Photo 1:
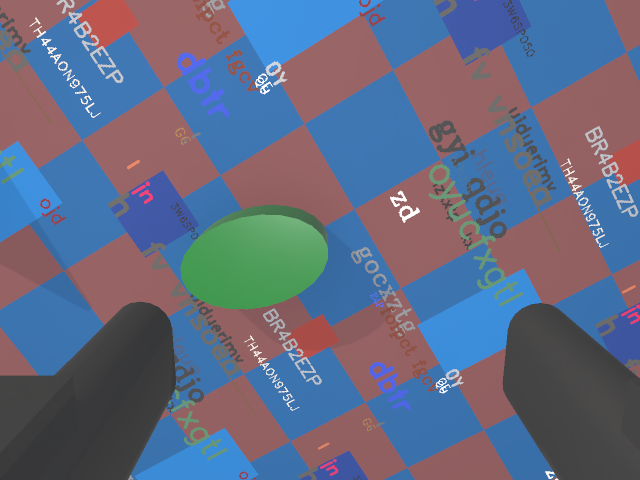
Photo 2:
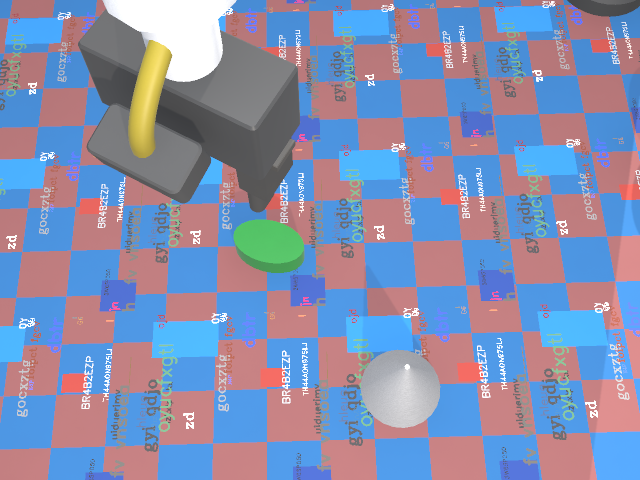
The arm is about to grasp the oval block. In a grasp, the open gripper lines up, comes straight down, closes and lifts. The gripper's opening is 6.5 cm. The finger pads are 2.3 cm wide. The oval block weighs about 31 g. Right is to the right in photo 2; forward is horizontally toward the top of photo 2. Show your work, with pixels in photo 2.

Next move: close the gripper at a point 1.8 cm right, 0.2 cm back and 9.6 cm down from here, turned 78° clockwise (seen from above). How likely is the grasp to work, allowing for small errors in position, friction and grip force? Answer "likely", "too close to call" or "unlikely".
Open fingertips: [237, 272] and [264, 202]
Their height above the table: 2.3 cm
Way in: clear.
Between the pads: nothing. They close 0.3 cm short of it.
Answer: unlikely
